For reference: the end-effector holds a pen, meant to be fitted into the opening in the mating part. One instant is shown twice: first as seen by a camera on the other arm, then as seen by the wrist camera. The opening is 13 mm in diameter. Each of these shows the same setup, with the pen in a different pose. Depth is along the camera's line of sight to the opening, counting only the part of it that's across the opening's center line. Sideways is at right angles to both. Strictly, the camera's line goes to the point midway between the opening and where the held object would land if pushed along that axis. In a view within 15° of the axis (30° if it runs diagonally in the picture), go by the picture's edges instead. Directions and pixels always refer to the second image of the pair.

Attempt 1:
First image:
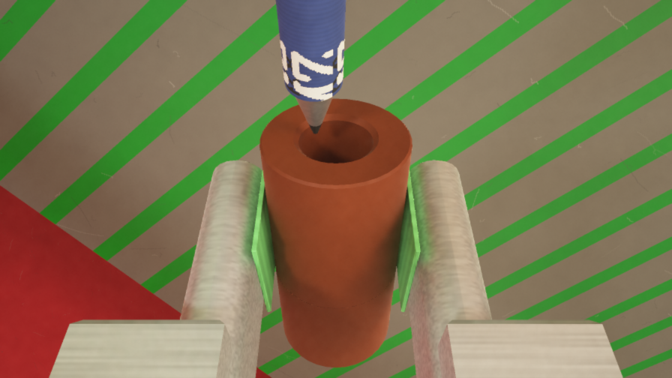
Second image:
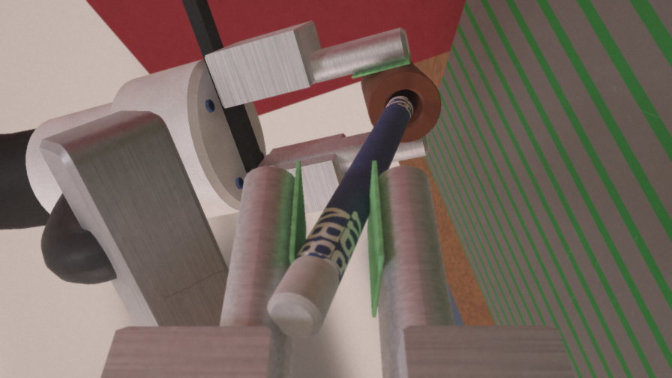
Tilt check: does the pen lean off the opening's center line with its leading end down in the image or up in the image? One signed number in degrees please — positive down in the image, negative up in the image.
-5

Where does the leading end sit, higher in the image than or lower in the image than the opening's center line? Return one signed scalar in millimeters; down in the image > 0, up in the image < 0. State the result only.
-4

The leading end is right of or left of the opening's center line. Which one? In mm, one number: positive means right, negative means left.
0

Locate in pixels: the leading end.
[405, 97]

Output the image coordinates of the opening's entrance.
[404, 108]

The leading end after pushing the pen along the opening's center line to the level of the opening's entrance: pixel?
[405, 97]

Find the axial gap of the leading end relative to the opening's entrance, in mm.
0

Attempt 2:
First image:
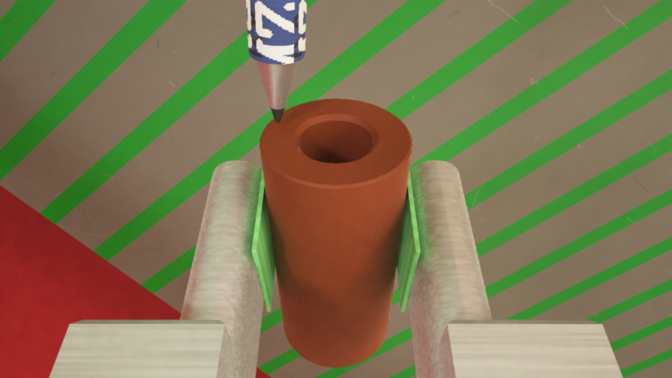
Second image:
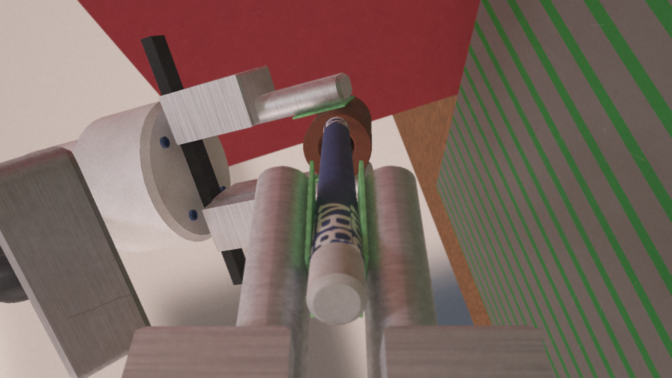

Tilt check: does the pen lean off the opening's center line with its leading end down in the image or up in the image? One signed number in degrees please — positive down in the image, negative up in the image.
-3

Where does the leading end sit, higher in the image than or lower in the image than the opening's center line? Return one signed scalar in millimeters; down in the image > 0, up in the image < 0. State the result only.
-10

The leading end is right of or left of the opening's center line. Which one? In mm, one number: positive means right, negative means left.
0

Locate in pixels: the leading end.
[336, 120]

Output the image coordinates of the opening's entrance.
[337, 147]

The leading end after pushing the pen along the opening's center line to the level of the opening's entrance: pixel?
[336, 120]

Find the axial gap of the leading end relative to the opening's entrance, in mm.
1

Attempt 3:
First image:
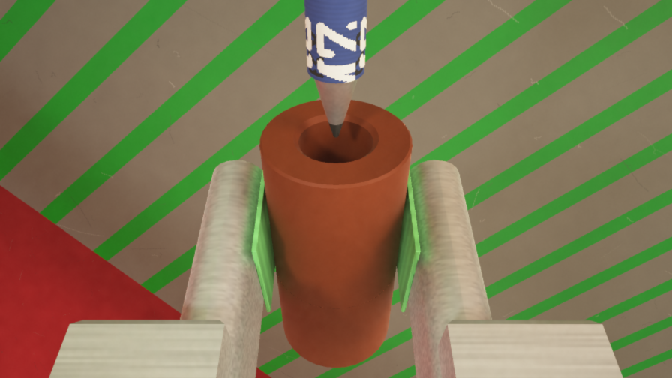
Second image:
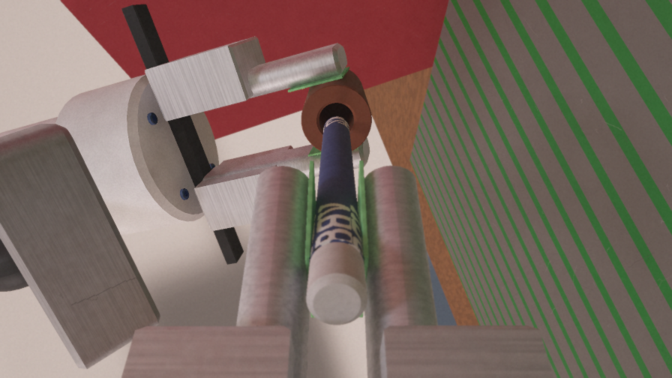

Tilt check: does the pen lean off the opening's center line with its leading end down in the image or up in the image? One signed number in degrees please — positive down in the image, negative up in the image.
0

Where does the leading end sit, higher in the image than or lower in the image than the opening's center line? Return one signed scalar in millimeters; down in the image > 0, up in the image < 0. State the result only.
0

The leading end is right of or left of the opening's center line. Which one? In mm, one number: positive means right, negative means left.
0

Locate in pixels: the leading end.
[336, 120]

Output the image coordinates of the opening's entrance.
[336, 120]

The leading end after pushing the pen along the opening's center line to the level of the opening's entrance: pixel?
[336, 120]

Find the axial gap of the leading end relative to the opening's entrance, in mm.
0

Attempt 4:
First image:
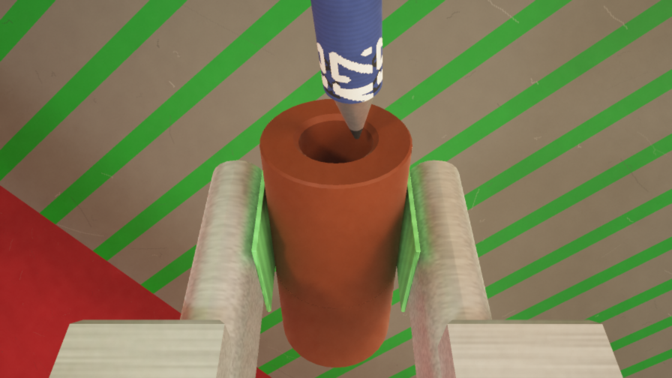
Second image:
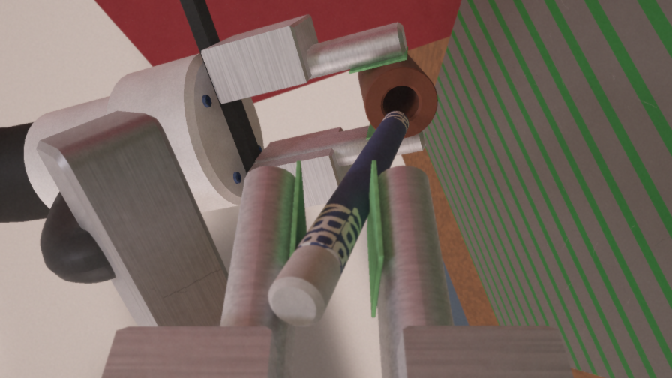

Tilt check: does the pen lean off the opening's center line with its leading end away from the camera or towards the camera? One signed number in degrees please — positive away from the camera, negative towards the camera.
8

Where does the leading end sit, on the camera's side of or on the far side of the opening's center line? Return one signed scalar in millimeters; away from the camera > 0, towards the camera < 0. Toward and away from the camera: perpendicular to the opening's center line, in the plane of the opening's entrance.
3

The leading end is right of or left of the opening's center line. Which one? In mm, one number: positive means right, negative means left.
-2

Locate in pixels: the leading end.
[400, 114]

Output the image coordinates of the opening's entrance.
[401, 104]

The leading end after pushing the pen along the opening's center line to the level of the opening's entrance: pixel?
[400, 114]

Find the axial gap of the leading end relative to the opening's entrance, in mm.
1
